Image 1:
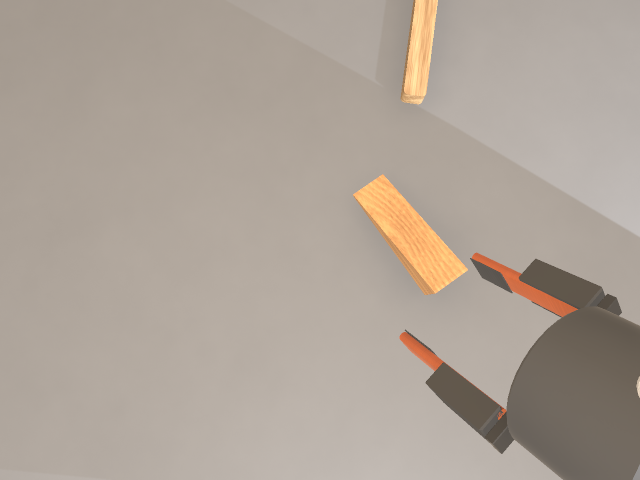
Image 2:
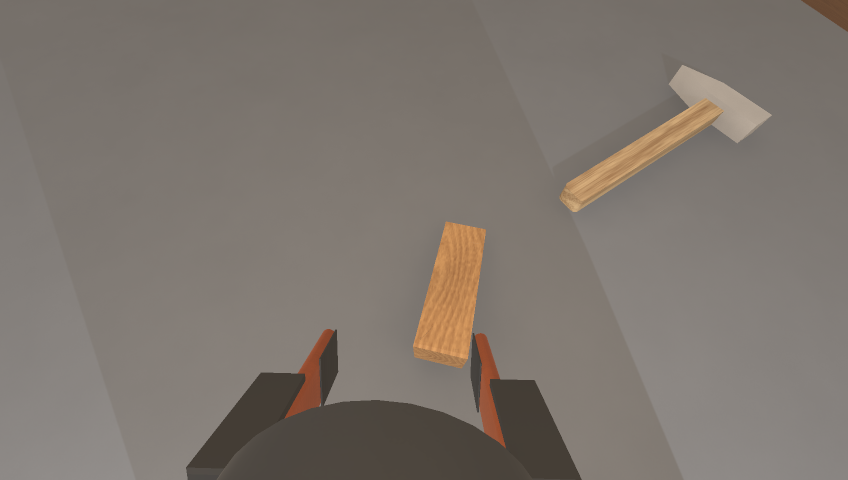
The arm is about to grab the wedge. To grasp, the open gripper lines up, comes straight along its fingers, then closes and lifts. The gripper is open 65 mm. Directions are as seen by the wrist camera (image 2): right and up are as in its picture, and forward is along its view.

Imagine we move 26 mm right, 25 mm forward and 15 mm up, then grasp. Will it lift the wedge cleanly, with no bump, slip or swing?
Yes

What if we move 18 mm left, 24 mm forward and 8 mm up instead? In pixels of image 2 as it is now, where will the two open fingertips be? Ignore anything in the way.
[315, 323] and [433, 326]

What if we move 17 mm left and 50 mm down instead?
[303, 453] and [436, 458]
